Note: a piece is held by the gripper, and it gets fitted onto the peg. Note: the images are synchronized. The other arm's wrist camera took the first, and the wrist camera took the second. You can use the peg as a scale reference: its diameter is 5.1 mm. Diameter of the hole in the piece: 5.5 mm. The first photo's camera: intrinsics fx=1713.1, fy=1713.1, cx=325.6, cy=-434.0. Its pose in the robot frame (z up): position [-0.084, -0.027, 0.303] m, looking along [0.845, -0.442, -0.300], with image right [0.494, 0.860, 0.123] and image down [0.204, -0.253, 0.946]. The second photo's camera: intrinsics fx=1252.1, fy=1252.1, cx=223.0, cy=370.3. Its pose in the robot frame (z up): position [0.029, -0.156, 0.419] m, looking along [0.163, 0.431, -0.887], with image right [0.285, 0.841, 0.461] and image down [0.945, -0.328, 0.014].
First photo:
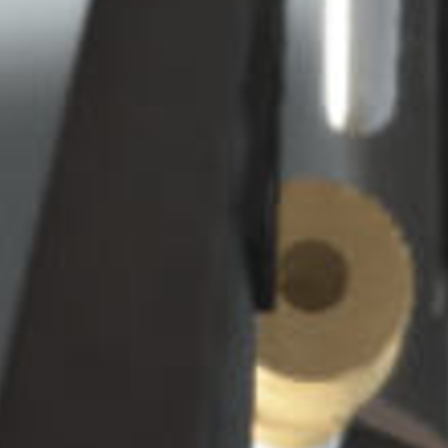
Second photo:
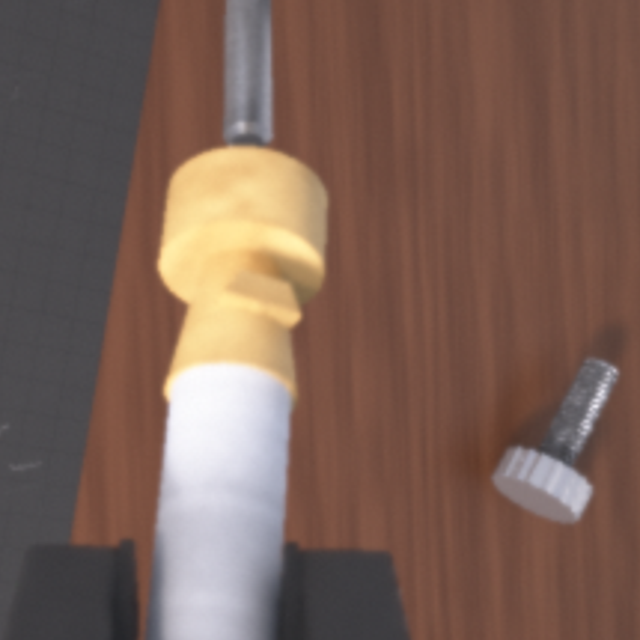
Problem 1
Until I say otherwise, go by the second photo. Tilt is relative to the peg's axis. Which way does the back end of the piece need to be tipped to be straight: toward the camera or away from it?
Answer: The back end needs to be tipped away from the camera.
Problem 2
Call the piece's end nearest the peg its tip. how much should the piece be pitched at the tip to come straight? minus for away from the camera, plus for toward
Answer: +5°
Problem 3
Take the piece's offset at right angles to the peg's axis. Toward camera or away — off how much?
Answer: 8.5 mm toward the camera.
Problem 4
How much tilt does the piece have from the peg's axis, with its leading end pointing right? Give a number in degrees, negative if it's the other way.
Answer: 4
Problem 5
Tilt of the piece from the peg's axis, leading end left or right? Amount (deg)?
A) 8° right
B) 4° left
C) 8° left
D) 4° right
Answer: D
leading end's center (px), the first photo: [312, 275]
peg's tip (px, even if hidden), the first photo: [358, 104]
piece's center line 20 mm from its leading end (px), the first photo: [293, 371]
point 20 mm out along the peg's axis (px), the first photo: [357, 207]
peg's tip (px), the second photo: [247, 143]
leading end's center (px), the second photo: [247, 197]
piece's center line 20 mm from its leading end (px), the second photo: [232, 379]
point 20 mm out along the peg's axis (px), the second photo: [247, 310]
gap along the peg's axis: 12.5 mm
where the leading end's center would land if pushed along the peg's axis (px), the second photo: [248, 91]
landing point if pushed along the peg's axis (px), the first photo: [309, 214]
